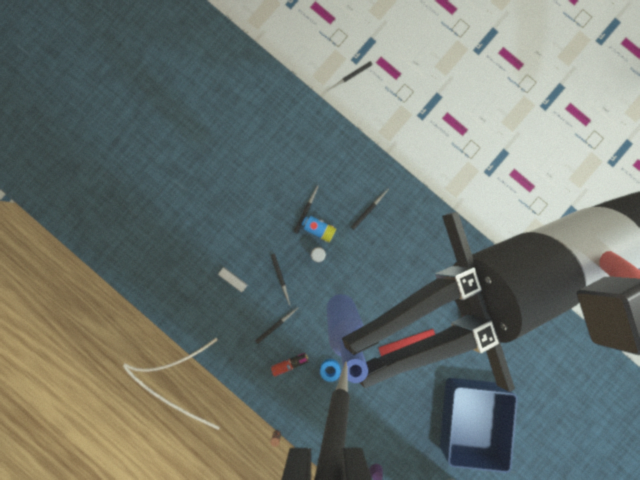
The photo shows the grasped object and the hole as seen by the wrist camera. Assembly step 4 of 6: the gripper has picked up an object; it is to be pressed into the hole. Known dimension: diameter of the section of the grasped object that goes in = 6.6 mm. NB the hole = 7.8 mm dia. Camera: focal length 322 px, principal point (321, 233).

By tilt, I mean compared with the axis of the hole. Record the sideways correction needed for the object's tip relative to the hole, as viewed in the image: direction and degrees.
Left, 8°
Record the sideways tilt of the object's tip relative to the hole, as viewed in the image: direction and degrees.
Right, 8°
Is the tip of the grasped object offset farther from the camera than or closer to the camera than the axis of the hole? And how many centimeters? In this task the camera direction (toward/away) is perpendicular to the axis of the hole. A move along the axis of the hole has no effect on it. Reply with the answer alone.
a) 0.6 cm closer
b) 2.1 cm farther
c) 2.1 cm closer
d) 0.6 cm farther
a
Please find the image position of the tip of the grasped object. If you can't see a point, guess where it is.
(346, 362)
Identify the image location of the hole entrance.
(355, 371)
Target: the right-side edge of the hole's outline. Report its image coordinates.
(362, 369)
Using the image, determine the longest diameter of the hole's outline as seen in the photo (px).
13 px
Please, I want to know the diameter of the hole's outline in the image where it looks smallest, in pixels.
13 px
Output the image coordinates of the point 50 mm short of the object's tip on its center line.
(338, 411)
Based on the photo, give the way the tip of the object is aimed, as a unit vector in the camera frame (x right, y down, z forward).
[0.14, -0.04, 0.99]
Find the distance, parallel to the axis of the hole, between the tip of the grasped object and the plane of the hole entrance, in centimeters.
0.0 cm
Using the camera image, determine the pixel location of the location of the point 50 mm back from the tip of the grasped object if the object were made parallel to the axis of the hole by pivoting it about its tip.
(355, 412)
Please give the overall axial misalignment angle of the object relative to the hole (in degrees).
8°
